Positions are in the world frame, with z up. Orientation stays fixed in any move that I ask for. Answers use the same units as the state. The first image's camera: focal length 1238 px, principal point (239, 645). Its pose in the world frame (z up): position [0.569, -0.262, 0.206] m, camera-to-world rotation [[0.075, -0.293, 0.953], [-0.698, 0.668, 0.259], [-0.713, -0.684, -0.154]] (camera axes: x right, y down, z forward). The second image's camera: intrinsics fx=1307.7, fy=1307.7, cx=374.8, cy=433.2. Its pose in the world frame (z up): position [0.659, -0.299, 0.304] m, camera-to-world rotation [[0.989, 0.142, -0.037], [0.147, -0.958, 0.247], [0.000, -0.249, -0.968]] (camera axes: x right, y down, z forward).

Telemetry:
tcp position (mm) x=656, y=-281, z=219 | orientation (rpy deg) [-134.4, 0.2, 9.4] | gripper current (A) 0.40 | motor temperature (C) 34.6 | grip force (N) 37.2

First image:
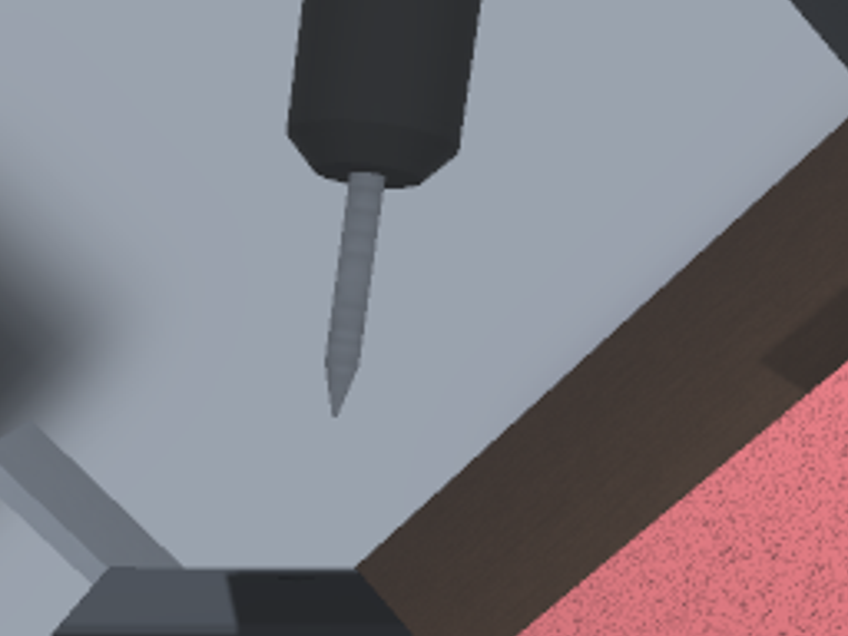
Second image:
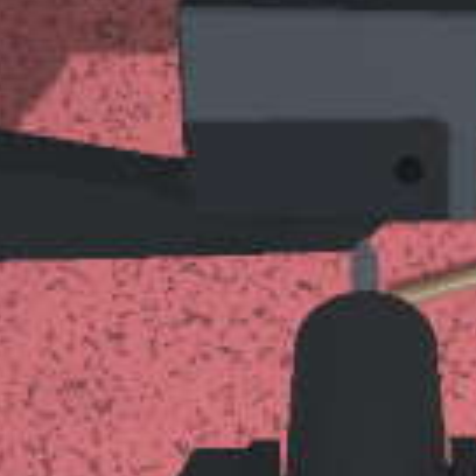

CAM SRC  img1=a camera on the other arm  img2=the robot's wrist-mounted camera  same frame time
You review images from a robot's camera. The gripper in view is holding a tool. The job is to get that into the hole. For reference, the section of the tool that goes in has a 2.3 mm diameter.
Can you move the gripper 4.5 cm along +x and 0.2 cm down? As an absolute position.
x=701, y=-281, z=217
